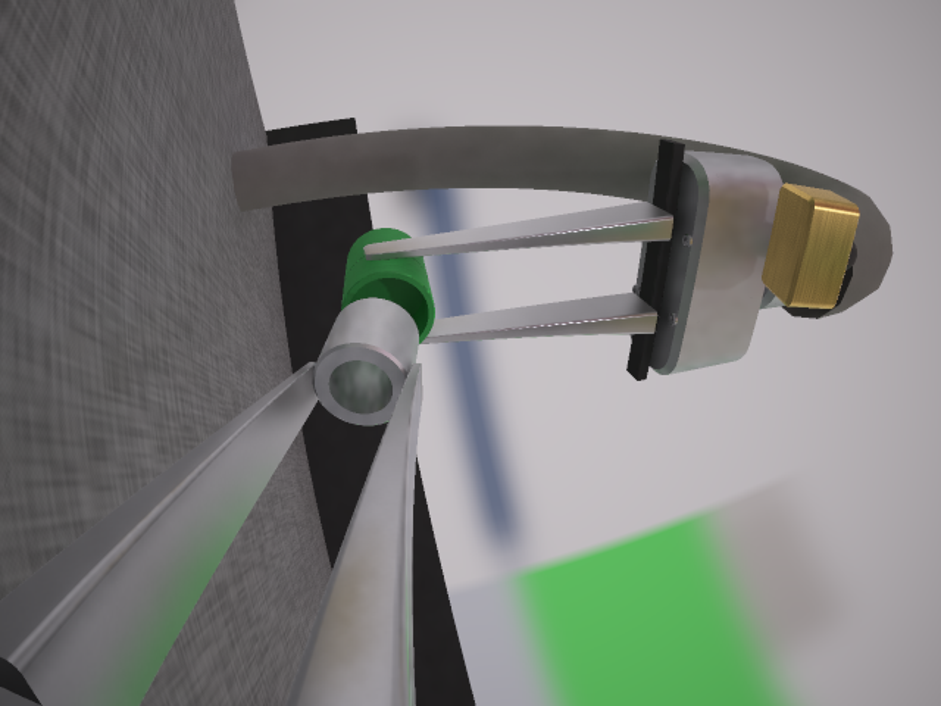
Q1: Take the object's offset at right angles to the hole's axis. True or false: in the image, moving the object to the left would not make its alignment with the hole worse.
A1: False

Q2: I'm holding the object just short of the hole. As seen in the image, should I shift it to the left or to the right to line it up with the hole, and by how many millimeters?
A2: To the right, 4.1 mm

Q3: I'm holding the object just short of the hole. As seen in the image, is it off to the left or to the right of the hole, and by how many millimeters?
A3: To the left, 4.1 mm

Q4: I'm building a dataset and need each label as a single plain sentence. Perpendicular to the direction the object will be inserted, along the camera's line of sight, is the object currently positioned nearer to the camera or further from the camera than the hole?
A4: It is positioned nearer to the camera.

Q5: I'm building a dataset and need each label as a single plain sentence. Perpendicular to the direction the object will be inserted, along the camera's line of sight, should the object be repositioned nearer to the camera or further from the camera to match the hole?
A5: It should be repositioned further from the camera.

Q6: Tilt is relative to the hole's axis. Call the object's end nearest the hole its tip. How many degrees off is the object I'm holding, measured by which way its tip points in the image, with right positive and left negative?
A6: 9°
